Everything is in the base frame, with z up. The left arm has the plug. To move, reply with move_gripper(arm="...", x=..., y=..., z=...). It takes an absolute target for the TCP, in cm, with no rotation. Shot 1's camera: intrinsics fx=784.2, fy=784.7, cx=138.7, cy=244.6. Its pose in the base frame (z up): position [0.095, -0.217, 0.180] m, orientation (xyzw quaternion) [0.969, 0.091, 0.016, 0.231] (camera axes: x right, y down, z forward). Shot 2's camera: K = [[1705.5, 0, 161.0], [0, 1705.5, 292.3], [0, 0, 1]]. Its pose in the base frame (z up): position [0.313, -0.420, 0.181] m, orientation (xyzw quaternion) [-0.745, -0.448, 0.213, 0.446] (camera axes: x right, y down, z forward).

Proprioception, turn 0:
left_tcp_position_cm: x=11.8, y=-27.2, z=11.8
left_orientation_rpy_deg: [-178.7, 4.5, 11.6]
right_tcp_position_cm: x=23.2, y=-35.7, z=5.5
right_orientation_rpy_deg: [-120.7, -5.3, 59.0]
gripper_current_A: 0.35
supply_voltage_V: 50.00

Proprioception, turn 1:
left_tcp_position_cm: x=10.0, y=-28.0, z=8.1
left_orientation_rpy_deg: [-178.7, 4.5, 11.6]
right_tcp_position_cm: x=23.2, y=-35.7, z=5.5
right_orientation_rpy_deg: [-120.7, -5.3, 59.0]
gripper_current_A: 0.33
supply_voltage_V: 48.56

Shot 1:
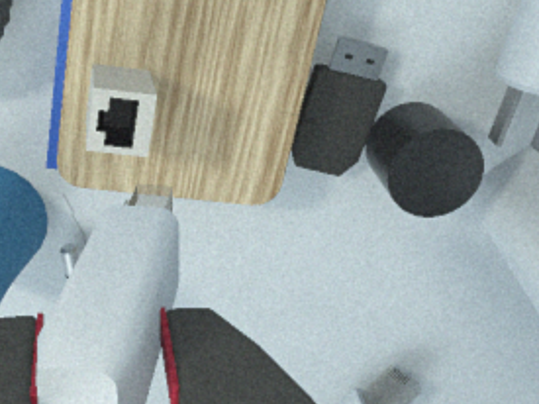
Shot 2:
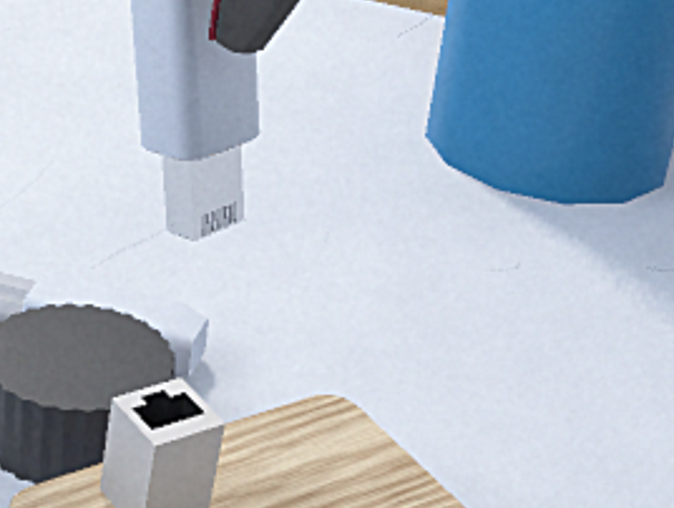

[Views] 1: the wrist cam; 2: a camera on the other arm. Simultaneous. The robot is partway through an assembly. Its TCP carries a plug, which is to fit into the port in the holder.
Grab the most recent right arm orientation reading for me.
[-120.7, -5.3, 59.0]

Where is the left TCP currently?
x=10.0, y=-28.0, z=8.1
